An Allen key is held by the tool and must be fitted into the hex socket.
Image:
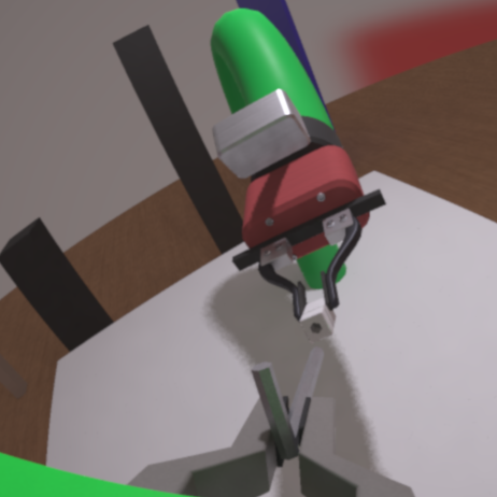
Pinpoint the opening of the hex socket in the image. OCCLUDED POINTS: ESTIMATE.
(315, 328)
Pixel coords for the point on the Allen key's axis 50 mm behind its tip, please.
(297, 414)
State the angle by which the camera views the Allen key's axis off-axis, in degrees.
23°
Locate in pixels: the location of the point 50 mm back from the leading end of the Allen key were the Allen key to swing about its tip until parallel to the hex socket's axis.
(299, 422)
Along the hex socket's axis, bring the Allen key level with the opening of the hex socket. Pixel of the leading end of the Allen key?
(323, 329)
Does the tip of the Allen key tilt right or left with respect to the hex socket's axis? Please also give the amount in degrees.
right, 1°
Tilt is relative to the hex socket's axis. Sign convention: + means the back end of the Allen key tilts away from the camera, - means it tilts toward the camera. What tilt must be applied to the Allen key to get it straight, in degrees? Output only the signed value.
+3
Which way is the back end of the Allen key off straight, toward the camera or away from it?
Toward the camera, by 3°.
